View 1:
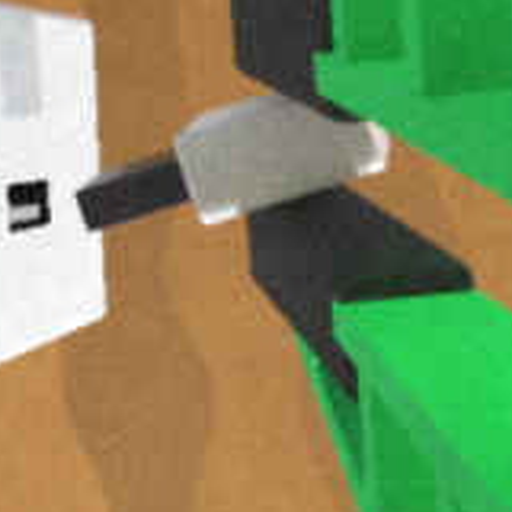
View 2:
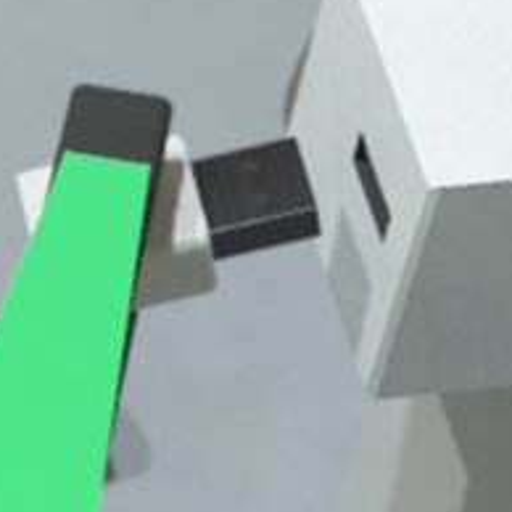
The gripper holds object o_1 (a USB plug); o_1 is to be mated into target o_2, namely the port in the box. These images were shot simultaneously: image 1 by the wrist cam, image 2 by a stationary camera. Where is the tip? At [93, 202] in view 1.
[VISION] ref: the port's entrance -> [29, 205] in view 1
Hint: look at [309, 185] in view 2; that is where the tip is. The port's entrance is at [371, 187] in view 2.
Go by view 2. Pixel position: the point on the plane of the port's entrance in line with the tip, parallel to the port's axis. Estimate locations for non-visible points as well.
[368, 179]
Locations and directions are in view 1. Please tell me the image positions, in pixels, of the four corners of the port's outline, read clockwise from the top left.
[6, 183], [49, 178], [51, 224], [8, 234]
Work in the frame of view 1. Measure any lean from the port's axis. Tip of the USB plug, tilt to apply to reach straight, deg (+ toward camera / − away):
-2°
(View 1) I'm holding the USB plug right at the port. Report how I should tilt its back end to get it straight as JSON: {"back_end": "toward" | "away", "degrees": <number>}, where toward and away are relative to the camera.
{"back_end": "toward", "degrees": 2}
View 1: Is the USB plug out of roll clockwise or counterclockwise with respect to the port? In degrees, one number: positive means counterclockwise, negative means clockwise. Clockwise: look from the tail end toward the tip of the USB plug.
8
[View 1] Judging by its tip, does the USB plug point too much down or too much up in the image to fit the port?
down
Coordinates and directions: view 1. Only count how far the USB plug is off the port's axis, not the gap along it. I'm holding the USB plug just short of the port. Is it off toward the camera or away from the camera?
It's off away from the camera.
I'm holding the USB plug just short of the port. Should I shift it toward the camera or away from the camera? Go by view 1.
I should shift it toward the camera.
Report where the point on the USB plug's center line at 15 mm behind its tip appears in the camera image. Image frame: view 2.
[172, 218]
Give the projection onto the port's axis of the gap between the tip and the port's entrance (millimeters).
6.7 mm
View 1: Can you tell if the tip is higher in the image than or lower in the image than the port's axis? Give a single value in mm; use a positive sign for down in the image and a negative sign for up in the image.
-0.1
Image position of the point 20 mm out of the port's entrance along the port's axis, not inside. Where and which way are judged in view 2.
[192, 205]
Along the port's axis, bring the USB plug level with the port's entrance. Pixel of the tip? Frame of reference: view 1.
[33, 203]
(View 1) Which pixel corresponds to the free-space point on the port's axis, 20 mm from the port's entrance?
[214, 200]
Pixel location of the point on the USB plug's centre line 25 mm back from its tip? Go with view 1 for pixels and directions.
[320, 129]
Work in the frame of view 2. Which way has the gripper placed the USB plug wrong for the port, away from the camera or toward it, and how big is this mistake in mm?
Away from the camera, 0.8 mm.
